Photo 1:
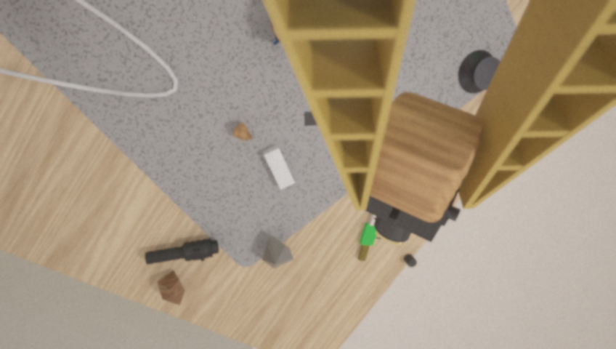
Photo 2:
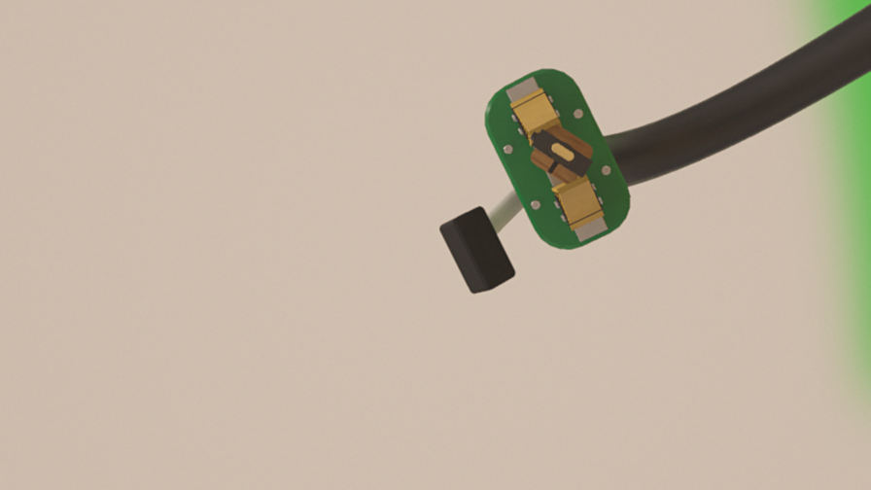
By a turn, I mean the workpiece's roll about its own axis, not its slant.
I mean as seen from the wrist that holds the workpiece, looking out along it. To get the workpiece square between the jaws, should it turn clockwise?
no

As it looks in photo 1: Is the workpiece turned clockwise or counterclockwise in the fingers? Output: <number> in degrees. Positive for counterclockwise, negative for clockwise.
-30

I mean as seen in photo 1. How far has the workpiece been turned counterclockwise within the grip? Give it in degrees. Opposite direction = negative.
-30
